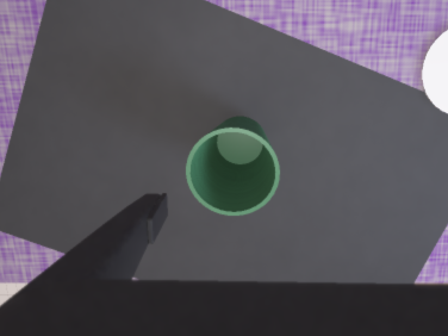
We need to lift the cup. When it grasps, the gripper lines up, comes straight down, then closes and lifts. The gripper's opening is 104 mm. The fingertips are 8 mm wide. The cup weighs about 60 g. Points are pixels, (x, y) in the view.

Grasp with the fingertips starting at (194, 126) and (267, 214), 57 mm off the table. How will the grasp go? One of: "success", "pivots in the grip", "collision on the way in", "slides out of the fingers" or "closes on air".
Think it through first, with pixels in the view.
Way in: clear.
The fingers overlap it by 27 mm from their tips.
Width at the pads: 71 mm
Once gripped, the pads press on it about 10° from head-on.
Weight: about 60 g
Center of mass: (237, 154), 9 mm horizontally from the middle of where it's gripped
The pads can hold that.
Answer: success
